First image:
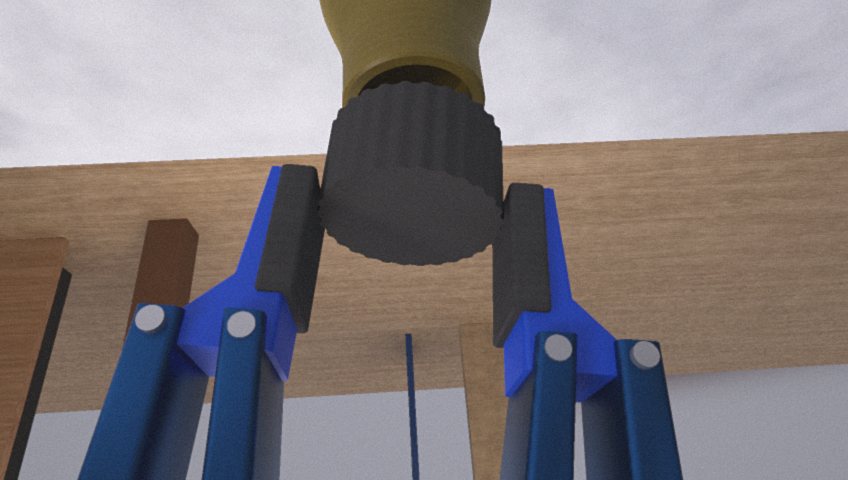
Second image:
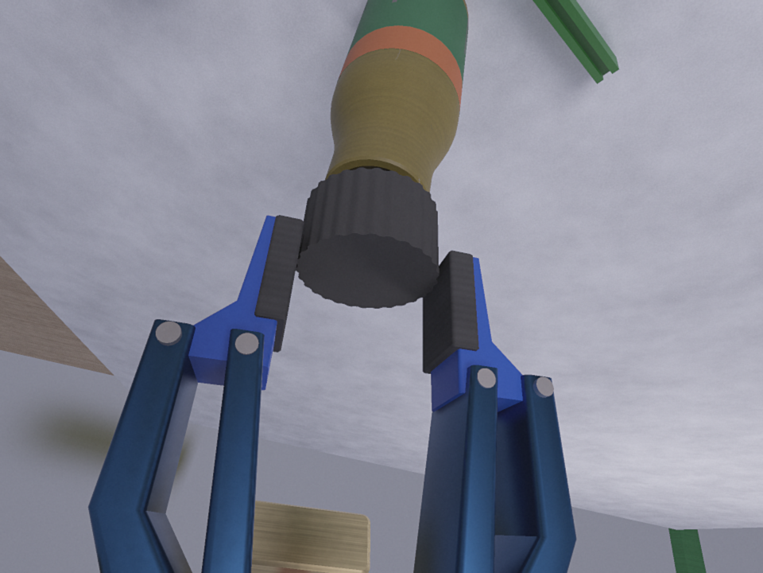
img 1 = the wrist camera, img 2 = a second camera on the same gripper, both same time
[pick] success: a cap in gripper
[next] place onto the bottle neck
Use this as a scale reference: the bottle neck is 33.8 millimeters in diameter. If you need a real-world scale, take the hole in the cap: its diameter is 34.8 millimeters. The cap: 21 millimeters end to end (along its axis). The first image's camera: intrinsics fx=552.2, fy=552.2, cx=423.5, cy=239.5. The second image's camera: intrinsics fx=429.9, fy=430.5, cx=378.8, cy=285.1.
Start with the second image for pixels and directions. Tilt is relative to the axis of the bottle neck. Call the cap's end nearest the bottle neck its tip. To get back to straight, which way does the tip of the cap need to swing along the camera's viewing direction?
Away from the camera
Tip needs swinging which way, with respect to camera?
Away from the camera.
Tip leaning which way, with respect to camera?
Toward the camera.
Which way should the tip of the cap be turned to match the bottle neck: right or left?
Right
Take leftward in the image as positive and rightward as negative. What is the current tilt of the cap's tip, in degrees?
6.7°
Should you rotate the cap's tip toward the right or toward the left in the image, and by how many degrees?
Toward the right, 6.7°
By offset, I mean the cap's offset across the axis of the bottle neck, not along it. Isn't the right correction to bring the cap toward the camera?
No
